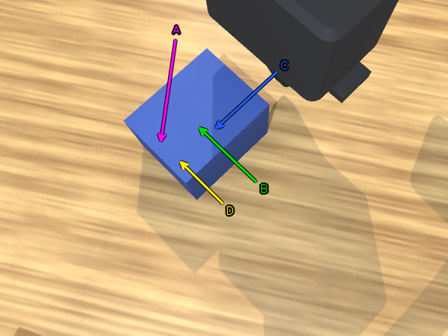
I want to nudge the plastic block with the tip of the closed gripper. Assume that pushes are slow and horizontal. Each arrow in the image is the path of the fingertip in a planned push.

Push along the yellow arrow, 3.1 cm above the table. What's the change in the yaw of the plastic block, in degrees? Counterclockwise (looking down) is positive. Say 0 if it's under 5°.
-23
